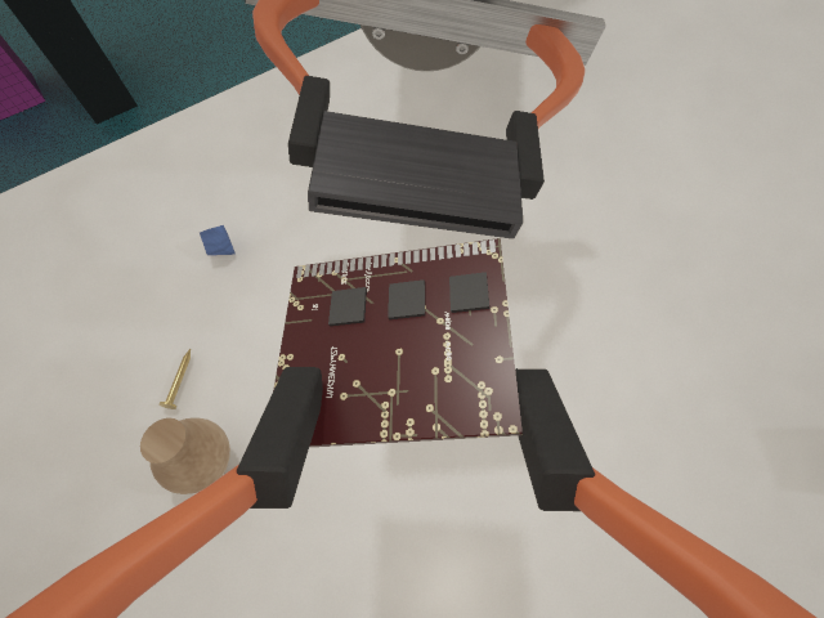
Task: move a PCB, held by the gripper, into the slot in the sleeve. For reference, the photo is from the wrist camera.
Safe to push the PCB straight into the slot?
No. Tilt the PCB's tail end 3° further from the camera, pivoting on its leading end. Roll it 22° clockwise, as seen from its tail end. Move the PCB 5 mm to the right and 6 mm further from the camera. Then slide it straight in.
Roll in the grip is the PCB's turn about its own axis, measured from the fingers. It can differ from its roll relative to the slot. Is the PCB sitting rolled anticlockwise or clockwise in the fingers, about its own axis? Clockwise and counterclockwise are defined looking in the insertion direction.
anticlockwise
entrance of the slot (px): (416, 216)
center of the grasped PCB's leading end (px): (393, 254)
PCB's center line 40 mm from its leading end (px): (388, 412)
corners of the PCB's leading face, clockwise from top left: (296, 265), (497, 237), (498, 242), (299, 269)
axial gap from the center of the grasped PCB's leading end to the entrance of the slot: 17 mm
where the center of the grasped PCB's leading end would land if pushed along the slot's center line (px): (397, 200)
